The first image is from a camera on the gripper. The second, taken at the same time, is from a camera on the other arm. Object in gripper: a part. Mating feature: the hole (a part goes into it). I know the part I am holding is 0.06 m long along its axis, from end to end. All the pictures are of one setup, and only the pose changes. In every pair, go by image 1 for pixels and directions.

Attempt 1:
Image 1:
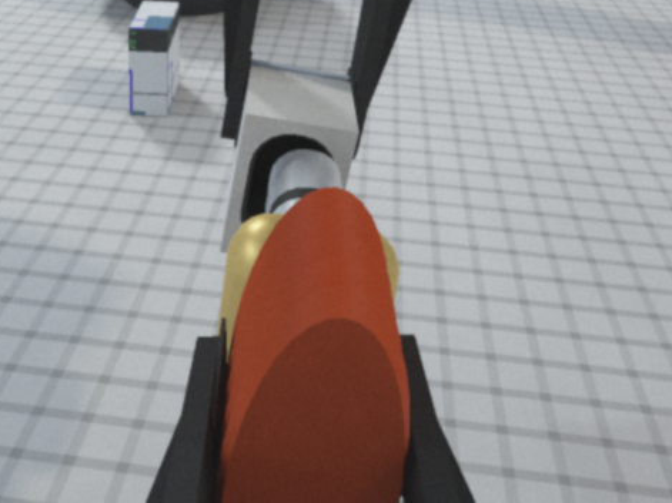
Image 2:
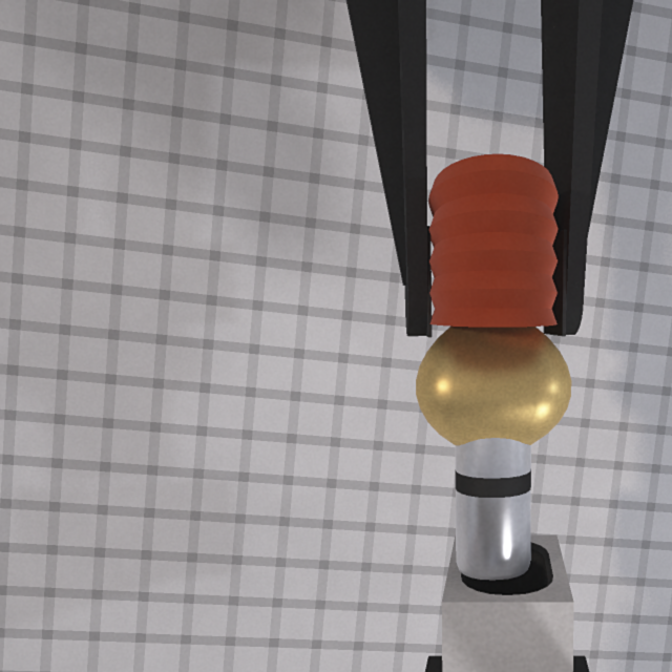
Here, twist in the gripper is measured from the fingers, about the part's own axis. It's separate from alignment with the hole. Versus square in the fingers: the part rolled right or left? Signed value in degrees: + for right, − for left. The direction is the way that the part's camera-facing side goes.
8.3
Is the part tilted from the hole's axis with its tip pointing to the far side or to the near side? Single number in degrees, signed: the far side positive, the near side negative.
0.0
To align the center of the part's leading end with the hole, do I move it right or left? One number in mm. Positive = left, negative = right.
2
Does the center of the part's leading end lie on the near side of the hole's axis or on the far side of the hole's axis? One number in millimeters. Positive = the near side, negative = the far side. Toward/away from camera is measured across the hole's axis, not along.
0
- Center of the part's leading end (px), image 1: (301, 199)

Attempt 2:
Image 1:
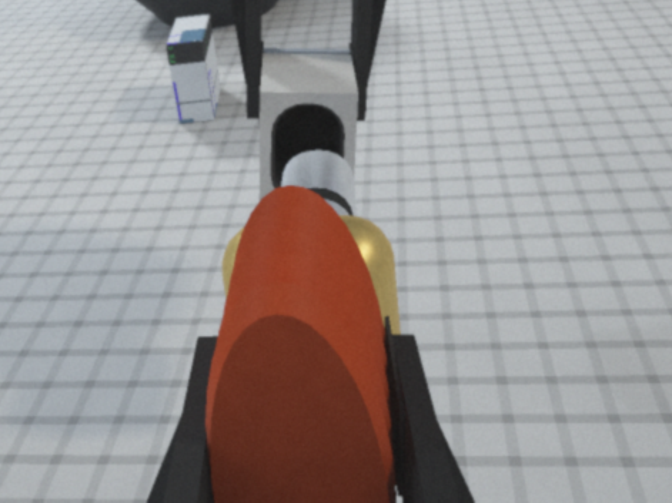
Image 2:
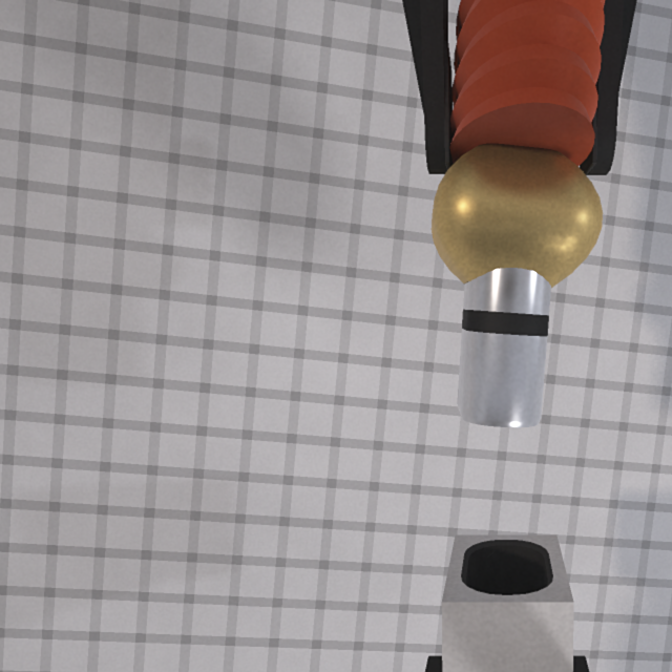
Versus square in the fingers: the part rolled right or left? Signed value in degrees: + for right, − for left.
-5.4
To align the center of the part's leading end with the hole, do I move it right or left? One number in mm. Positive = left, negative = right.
2
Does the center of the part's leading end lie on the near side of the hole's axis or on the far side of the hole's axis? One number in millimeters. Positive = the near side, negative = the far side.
5
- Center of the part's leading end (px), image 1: (320, 200)

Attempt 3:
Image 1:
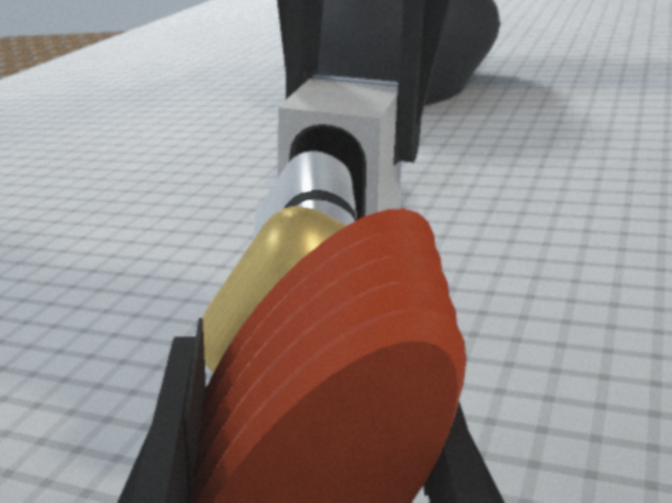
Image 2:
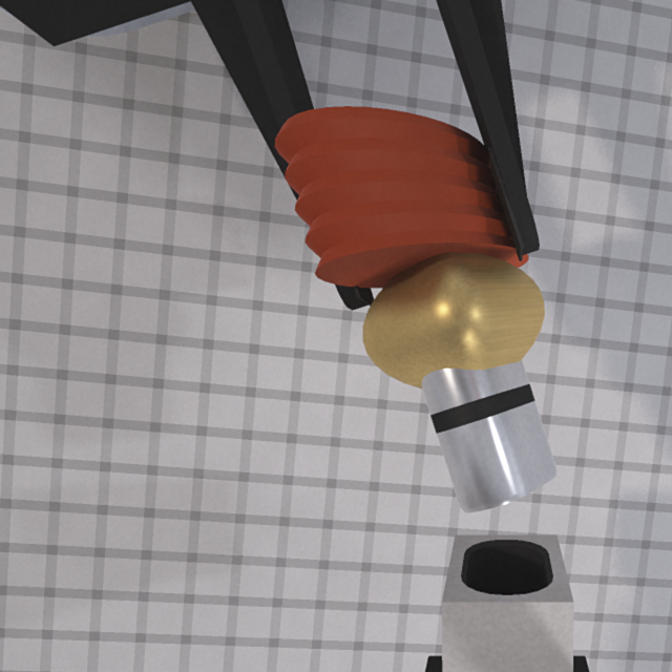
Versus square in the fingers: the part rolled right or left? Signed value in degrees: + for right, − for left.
31.8
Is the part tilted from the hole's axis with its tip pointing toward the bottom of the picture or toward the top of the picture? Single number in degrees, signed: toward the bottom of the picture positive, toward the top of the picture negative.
-7.9
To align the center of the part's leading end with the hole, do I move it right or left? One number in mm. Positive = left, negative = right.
-1
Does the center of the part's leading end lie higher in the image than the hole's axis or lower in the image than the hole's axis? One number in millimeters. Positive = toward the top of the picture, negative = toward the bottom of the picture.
2
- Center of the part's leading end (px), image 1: (302, 199)

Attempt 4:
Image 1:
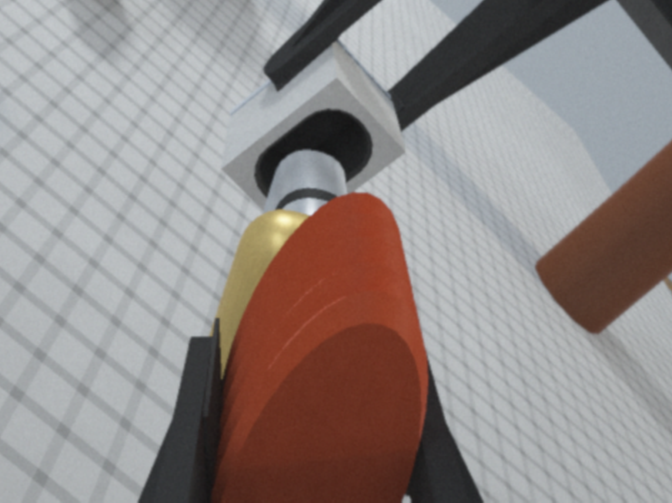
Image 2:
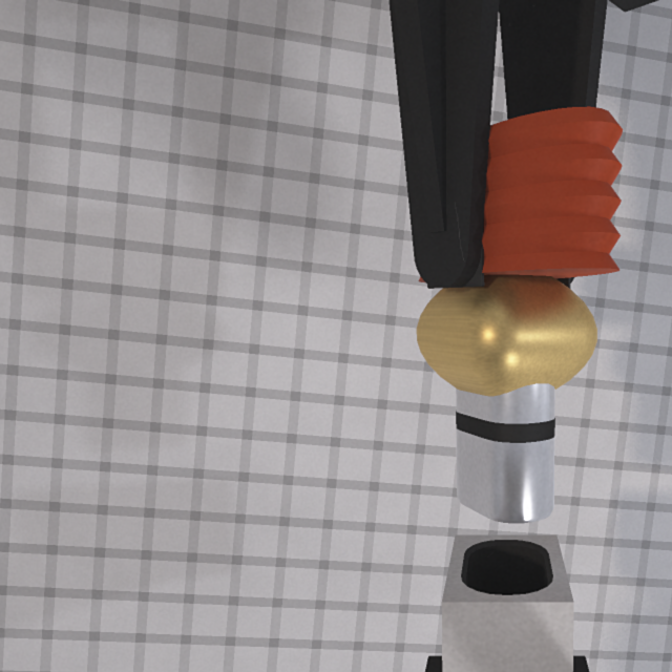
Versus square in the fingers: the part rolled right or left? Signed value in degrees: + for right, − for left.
17.2
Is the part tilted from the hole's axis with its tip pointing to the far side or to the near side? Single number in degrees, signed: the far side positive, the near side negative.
0.0
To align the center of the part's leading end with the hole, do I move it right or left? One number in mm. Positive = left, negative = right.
-2
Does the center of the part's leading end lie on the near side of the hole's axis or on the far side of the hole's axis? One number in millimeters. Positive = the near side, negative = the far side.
-2
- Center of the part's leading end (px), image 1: (302, 199)
